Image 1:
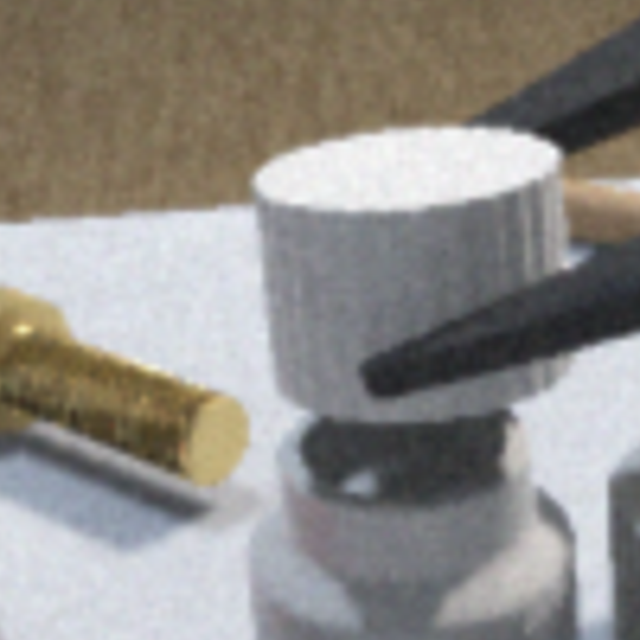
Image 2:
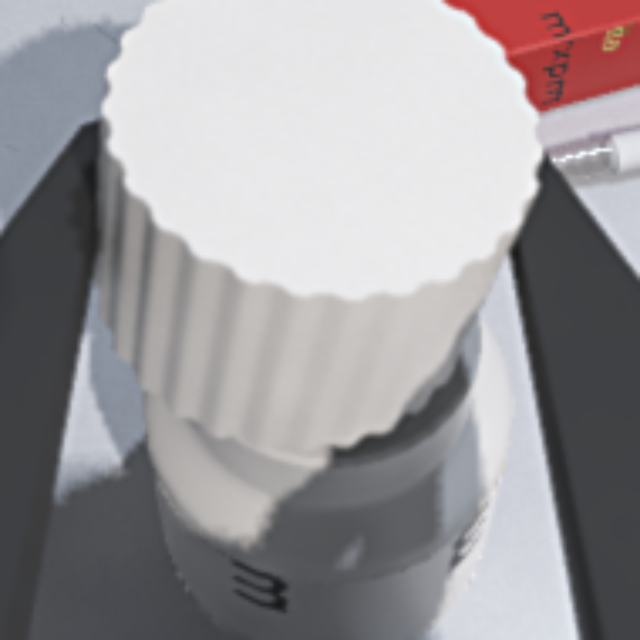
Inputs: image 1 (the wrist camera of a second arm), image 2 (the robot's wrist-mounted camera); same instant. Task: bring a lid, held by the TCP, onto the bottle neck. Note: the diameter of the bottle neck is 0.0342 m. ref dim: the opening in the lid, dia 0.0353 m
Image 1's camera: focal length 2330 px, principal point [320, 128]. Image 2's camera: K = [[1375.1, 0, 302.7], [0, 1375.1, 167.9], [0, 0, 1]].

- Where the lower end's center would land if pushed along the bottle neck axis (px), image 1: [429, 456]
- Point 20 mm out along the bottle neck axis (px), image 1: [393, 307]
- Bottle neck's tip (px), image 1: [402, 442]
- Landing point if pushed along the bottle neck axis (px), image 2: [286, 344]
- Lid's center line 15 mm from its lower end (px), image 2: [306, 193]
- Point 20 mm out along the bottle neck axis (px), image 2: [332, 220]
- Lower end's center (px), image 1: [423, 368]
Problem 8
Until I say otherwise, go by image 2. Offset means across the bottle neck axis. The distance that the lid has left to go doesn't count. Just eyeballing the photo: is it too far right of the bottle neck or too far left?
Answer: It's too far left.
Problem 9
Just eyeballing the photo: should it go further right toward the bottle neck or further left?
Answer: It should go further right.
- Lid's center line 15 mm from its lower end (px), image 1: [413, 258]
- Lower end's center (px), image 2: [285, 278]
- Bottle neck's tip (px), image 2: [329, 325]
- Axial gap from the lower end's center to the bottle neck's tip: 13.1 mm
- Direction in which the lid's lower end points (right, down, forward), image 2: [-0.14, 0.61, 0.78]
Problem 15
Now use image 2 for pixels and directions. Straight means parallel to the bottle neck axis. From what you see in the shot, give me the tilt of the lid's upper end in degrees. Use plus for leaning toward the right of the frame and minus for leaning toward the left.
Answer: 8°
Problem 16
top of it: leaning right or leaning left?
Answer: right
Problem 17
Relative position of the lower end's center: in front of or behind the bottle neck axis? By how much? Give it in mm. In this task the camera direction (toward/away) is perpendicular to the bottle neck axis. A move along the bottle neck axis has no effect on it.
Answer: 2.5 mm in front
